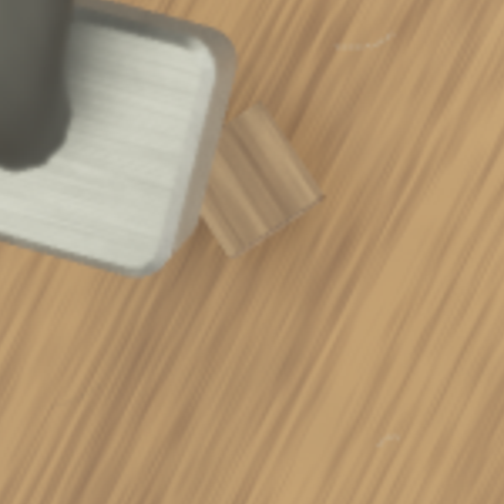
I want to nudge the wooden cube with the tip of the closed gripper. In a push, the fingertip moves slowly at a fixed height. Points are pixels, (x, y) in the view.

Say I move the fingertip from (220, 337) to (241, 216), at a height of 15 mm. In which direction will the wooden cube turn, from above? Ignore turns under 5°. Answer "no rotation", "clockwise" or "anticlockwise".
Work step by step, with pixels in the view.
In the view, it goes mostly up.
The center of mass is at (247, 182).
The push's line passes through the center of mass.
Pushing up, through the center of mass, slides it with almost no turn.
Answer: no rotation
